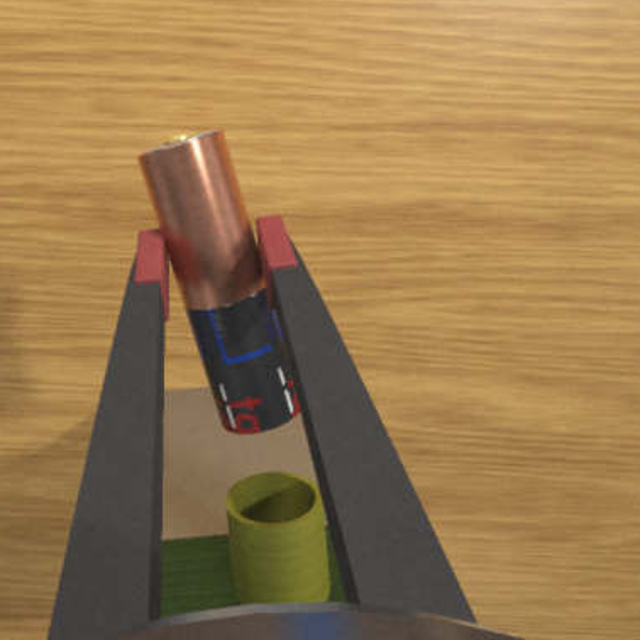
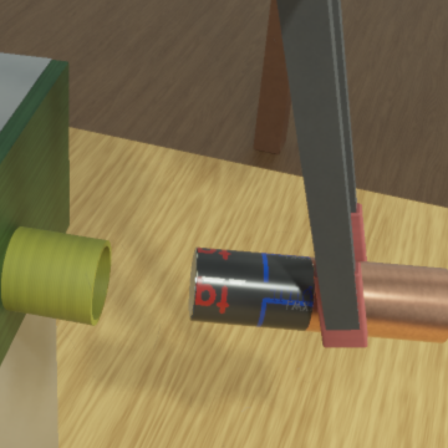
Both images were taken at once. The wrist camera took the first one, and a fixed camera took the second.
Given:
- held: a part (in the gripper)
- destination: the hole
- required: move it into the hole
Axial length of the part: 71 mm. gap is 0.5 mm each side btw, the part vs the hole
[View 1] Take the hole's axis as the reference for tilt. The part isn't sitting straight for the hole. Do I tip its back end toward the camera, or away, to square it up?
Toward
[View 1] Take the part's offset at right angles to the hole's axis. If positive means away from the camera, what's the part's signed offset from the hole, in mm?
-4.7 mm
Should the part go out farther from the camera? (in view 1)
Yes
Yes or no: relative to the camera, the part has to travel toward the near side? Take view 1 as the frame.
No
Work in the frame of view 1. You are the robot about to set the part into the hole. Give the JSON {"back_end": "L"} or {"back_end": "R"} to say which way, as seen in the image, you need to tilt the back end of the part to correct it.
{"back_end": "R"}
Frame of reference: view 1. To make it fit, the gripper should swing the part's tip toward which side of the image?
Left
